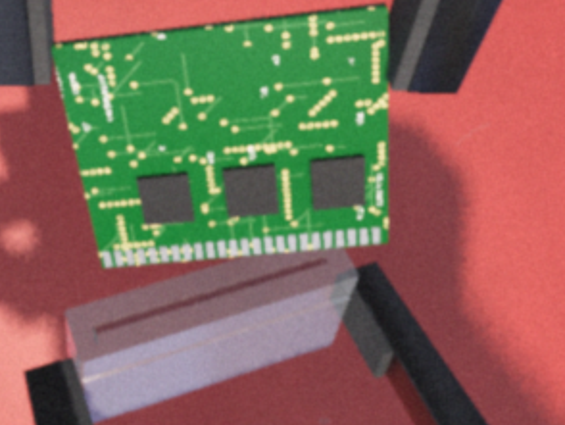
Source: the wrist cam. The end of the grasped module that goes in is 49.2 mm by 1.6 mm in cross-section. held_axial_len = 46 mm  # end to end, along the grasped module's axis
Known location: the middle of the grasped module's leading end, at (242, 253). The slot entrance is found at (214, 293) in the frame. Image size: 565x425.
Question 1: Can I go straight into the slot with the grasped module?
Not yet. Swing the grasped module's tail end 13 degrees right and 12 degrees toward the camera, pivoting on its leading end. Roll it 19 degrees counterclockwise, as seen from its tail end. Move the grasped module 4 mm left and 5 mm away from the camera. Then slide it straight in.
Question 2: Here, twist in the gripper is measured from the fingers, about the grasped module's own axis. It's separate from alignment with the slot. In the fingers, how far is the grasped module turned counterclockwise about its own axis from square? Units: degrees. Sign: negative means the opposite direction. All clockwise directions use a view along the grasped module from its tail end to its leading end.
-1
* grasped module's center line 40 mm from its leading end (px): (219, 60)
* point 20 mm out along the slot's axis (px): (223, 237)
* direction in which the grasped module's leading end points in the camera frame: [0.16, 0.84, 0.51]
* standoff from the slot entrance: 25 mm
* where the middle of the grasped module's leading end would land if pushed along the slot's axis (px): (228, 320)
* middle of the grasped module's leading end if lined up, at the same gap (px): (225, 224)
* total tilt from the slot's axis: 17 degrees
